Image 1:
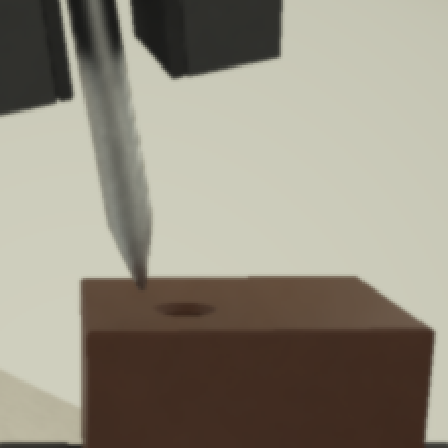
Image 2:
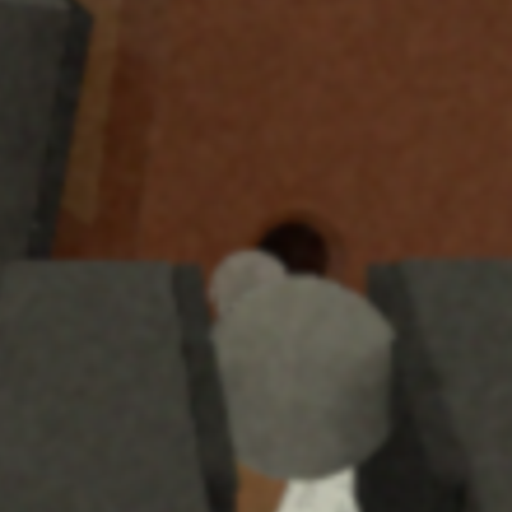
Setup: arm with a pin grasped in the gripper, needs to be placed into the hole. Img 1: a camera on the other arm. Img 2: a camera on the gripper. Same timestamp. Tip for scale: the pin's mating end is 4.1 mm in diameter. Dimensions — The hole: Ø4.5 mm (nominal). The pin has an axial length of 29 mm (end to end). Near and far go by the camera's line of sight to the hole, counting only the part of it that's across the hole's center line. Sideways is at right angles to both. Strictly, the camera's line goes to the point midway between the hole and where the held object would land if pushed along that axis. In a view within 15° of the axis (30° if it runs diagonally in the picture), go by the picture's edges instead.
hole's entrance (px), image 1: (184, 309)
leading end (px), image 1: (142, 289)
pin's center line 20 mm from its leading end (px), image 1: (101, 60)
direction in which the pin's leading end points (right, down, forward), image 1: [0.19, 0.92, 0.33]
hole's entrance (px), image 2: (295, 261)
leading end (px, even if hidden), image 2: (237, 268)
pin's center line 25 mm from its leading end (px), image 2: (292, 364)
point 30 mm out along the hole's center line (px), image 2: (498, 375)
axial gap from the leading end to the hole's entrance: 1.9 mm
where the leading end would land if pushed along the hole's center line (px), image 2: (228, 262)
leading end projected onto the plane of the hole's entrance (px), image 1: (142, 310)
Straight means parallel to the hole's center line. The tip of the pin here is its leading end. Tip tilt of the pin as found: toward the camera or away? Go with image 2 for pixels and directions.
As found, the tip is tilted 9° away from the camera.
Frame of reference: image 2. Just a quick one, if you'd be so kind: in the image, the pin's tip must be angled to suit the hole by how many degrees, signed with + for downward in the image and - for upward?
+5°
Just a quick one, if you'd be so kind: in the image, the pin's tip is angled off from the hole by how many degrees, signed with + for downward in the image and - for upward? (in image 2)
-5°
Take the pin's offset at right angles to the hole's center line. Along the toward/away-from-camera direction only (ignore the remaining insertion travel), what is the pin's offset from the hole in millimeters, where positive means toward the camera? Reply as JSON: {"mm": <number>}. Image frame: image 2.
{"mm": 3.4}
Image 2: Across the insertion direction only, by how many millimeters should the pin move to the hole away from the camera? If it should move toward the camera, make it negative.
+3.4 mm
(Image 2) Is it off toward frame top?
No
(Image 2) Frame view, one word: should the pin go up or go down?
up
